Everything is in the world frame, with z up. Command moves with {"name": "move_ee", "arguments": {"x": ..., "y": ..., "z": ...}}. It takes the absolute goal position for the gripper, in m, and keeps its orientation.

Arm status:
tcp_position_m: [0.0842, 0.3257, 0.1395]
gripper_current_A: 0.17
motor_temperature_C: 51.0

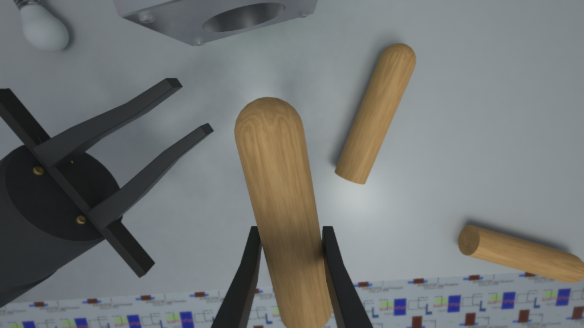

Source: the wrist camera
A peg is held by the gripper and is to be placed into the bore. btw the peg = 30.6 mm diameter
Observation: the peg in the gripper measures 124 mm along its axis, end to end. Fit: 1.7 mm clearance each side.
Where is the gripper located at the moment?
[0.0842, 0.3257, 0.1395]
